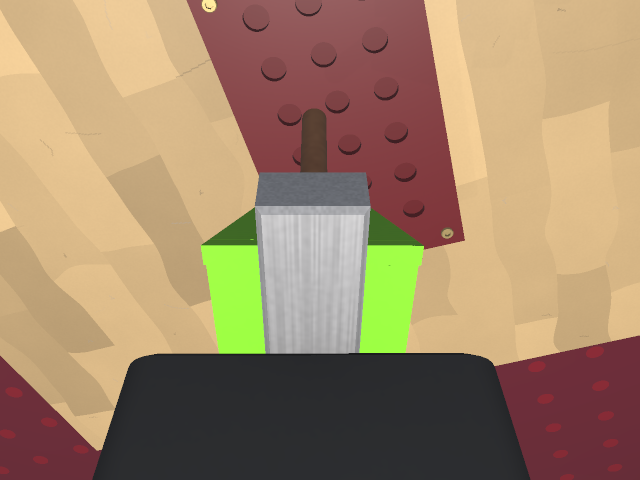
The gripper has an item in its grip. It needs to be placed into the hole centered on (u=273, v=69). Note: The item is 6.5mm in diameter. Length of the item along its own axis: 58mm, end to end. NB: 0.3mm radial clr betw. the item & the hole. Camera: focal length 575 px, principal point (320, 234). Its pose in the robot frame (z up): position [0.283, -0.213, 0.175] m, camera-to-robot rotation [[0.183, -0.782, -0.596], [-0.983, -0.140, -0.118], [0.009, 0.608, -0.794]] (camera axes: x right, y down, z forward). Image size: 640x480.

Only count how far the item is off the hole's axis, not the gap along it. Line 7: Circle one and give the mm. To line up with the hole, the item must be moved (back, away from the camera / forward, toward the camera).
Forward, toward the camera, 6.5 mm

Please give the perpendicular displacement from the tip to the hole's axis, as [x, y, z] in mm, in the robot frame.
[5.4, 12.6, 0.0]

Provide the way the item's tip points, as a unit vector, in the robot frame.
[0.12, 0.02, -0.99]

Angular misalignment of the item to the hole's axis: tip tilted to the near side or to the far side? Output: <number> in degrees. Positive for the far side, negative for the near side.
-7

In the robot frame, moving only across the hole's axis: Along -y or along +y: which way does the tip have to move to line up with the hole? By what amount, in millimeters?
+y, 12.6 mm

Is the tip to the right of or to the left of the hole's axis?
right

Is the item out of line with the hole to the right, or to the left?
right

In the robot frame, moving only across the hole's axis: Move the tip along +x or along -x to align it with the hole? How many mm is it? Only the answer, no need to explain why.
+x, 5.4 mm

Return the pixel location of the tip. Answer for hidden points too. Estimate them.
(314, 118)

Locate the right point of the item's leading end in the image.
(326, 119)

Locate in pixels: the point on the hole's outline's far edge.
(273, 81)

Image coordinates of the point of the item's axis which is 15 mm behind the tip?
(313, 152)

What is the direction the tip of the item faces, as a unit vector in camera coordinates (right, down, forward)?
[0.00, -0.70, 0.71]

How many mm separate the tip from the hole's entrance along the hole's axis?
15.7 mm

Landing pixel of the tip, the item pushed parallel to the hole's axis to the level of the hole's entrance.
(314, 94)

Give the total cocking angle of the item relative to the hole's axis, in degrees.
7°
